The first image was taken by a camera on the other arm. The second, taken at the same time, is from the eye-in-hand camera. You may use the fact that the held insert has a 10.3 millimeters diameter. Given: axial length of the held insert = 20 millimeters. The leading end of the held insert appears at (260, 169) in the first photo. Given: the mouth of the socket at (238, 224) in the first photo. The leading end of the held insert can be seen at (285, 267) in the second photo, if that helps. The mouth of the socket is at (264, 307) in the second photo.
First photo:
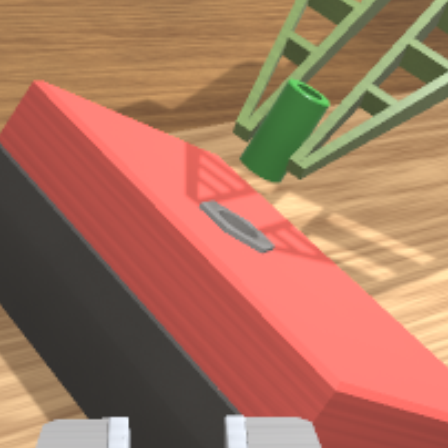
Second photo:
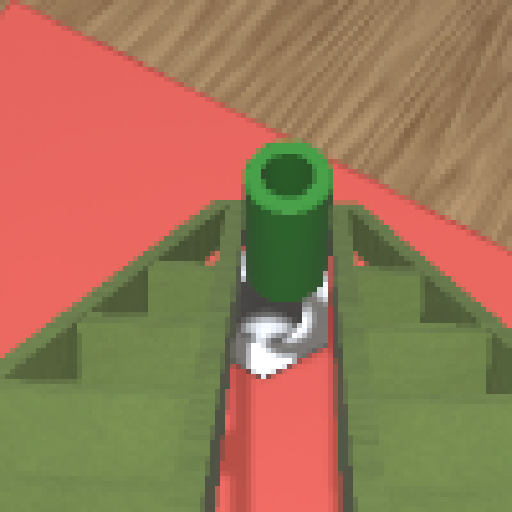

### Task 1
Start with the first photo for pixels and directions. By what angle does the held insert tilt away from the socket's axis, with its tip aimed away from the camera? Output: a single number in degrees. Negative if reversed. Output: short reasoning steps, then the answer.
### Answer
If it were straight, the held insert would be seen about 81° from end-on
It's seen about 75° from end-on
Its back end leans 81 - 75 = 6° nearer to the camera, so its tip points further from the camera
Answer: 6
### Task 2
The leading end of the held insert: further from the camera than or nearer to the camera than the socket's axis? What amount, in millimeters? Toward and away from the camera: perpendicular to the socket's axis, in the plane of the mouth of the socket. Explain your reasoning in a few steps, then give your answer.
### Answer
The first photo: tip at (260, 169), socket at (238, 224)
The second photo: tip at (285, 267), socket at (264, 307)
Let g be the gap along the axis, d the offset away from the first photo's camera, and s the offset to the right in the first photo
s ≈ -2.8 mm
In the first photo it looks 12.4 mm out along the axis: 0.98 g + 0.2 d = 12.4
In the second photo it looks 5.0 mm out along the axis: 0.4 g - 0.91 d - 0.12 s = 5.0
Solving: g = 12.6 mm, d = 0.4 mm
Answer: further, 0.4 mm
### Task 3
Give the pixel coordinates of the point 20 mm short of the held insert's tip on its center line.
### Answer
(309, 92)
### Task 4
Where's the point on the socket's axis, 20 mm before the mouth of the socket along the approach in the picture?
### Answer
(290, 148)
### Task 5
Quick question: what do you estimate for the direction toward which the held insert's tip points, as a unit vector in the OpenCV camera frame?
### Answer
[-0.48, 0.82, 0.32]
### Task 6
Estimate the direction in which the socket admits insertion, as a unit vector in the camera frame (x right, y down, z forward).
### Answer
[-0.53, 0.82, 0.23]
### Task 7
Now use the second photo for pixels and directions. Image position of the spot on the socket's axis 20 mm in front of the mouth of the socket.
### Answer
(262, 242)
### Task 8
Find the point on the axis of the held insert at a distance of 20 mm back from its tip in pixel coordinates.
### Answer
(288, 175)
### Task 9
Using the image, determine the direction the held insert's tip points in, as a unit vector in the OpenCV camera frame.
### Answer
[0.00, 0.56, 0.83]
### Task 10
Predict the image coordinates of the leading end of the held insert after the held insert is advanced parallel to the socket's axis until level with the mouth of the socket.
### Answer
(286, 307)
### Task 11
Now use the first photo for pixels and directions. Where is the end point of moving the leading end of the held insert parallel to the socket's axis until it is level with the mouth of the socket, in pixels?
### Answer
(228, 216)
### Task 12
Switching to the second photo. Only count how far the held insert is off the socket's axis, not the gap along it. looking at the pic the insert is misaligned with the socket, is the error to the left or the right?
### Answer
to the right
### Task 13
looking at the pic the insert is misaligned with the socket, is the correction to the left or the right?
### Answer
to the left
